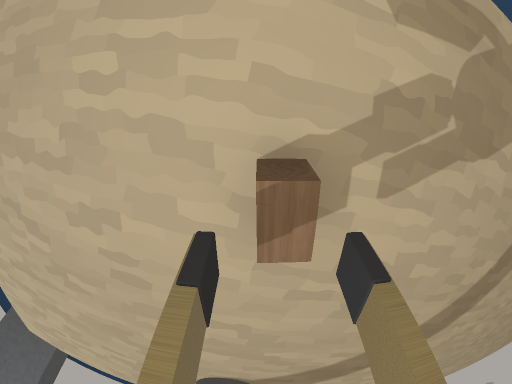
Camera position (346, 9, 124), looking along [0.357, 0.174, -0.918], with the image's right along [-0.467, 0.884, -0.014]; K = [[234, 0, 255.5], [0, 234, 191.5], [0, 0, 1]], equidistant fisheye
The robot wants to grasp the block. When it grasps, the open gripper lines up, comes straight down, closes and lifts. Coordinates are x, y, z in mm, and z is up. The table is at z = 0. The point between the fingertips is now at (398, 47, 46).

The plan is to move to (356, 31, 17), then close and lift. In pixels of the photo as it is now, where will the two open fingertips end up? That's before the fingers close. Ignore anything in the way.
(234, 136) and (347, 140)

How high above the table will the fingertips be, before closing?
17 mm

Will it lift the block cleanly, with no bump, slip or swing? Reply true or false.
false
